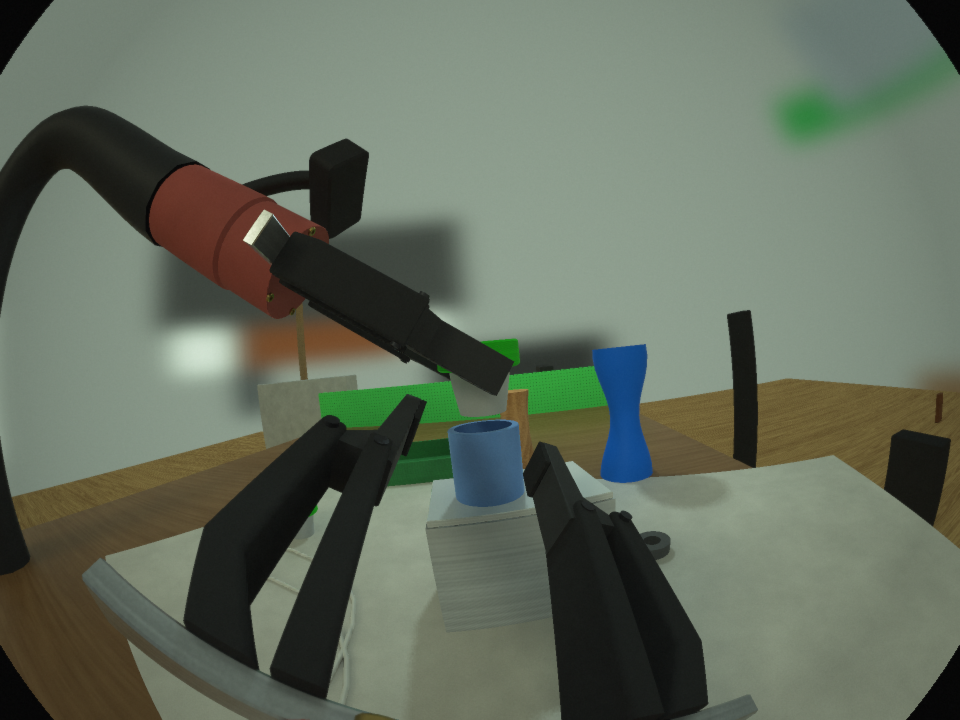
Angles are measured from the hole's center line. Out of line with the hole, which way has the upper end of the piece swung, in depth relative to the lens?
Toward the lens

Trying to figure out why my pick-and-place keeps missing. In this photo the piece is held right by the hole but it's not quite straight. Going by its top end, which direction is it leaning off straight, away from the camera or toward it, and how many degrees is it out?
Toward the camera, 3°

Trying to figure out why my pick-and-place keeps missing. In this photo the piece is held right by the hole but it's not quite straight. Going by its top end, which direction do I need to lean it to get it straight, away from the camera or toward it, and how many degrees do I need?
Away from the camera, 3°

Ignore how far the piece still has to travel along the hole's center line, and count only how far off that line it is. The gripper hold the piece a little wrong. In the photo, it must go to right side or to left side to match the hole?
Left side

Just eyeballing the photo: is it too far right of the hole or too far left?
It's too far right.

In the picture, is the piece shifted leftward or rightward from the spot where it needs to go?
It's shifted rightward.
